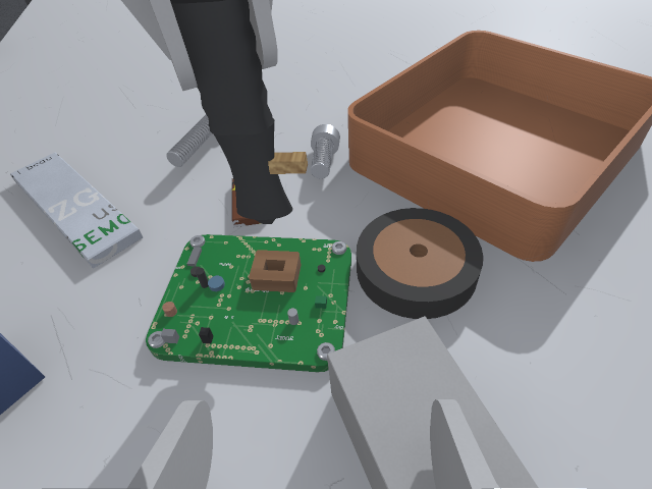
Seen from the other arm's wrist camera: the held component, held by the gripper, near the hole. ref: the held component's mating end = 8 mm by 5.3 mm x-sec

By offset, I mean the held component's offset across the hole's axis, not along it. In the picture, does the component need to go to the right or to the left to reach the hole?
It needs to go to the left.
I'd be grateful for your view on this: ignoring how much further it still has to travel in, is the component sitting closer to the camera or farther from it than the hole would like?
farther
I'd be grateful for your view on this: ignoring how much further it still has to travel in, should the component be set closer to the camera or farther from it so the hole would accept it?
closer
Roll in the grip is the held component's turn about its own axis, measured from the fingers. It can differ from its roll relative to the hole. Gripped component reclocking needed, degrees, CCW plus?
+28°
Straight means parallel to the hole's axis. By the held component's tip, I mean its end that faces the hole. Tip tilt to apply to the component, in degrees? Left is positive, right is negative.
+2°
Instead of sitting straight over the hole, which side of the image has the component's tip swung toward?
Right
